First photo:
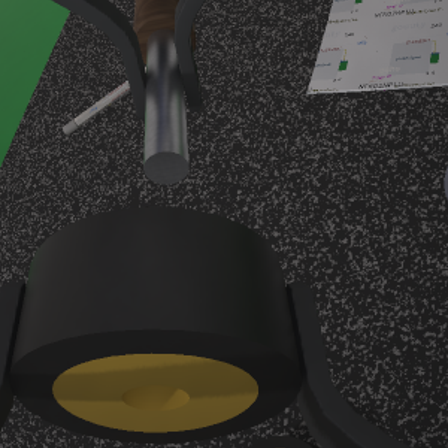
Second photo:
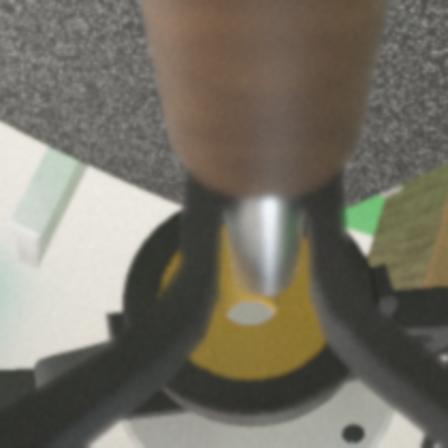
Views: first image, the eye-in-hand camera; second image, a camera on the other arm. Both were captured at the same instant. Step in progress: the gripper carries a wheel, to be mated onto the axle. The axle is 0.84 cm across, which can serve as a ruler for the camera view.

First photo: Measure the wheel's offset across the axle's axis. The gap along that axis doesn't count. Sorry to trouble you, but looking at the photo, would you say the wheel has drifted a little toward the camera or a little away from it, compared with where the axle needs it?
away
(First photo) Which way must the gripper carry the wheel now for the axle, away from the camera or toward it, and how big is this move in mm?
Toward the camera, 2.3 mm.
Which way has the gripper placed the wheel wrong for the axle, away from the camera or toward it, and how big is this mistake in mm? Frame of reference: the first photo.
Away from the camera, 2.3 mm.
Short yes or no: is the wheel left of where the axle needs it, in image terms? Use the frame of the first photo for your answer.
Yes
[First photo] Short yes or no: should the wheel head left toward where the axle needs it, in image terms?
No
